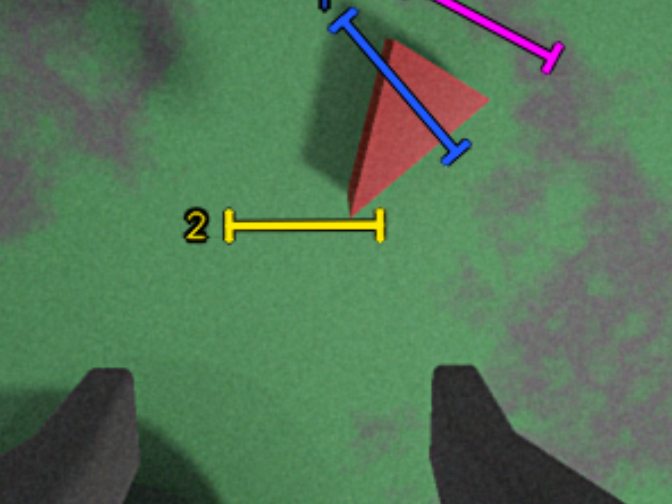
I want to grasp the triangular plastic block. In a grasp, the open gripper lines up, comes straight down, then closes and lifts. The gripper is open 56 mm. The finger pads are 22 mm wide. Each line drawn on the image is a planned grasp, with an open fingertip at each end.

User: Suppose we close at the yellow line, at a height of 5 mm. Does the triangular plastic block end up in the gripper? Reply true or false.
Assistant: false
